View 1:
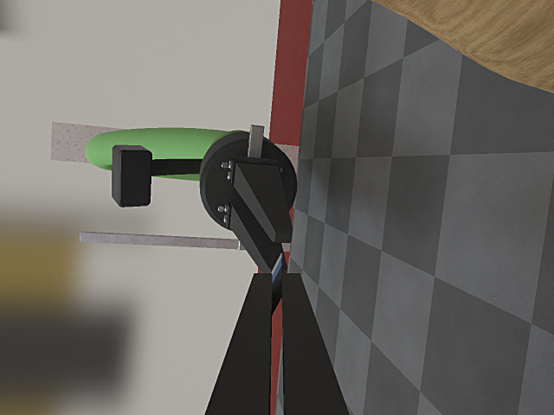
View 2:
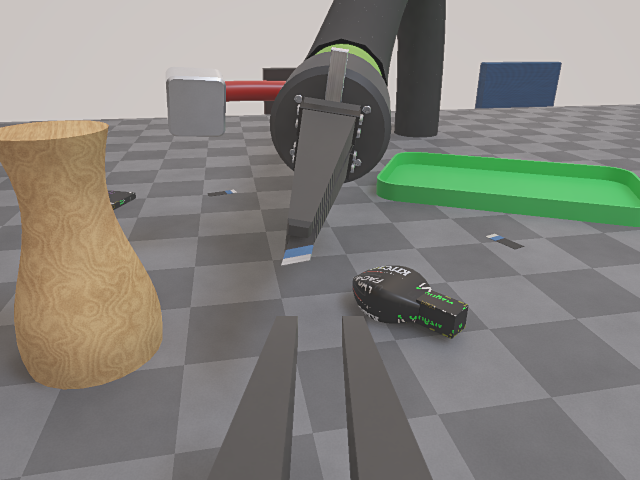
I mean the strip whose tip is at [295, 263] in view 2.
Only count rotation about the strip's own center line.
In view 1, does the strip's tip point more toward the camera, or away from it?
away
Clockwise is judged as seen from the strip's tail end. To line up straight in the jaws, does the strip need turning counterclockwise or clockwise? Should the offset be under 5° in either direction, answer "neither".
counterclockwise
